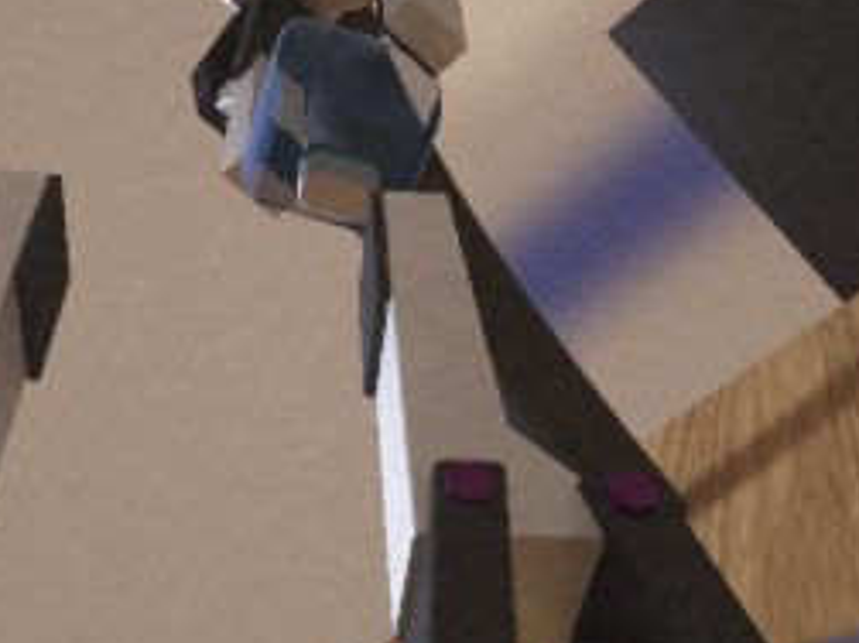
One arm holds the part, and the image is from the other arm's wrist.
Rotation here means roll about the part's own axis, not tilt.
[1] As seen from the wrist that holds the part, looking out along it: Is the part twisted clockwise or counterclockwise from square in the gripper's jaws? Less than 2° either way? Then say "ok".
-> Clockwise
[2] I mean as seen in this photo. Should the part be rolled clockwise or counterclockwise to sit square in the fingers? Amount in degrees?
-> Clockwise, 26°
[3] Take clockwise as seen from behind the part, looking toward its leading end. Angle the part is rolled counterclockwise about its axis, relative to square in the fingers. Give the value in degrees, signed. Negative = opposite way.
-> -26
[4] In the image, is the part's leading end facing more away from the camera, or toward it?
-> Toward
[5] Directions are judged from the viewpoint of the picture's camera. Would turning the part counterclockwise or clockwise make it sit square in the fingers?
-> Clockwise
